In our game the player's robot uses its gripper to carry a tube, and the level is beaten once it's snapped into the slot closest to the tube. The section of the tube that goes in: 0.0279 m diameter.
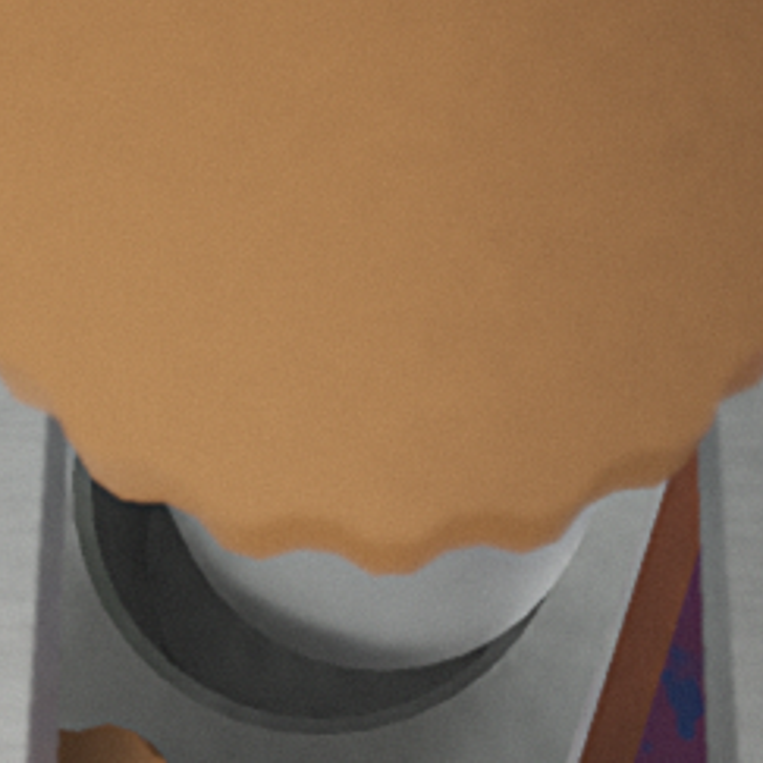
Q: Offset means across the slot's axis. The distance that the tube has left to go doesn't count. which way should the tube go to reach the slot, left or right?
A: left
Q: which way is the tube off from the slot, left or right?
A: right
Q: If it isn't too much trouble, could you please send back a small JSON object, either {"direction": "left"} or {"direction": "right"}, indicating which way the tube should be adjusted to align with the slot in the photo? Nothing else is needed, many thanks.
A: {"direction": "left"}
